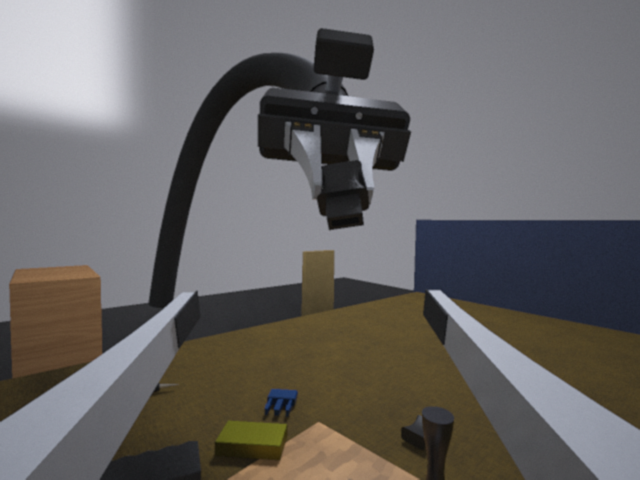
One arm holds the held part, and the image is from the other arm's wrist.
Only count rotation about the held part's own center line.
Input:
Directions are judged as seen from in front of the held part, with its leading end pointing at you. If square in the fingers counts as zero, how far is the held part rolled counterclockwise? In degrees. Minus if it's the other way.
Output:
16.2
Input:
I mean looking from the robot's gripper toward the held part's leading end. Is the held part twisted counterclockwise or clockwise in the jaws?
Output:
Clockwise
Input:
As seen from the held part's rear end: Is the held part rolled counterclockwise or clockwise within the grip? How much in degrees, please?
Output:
Clockwise, 16.2°
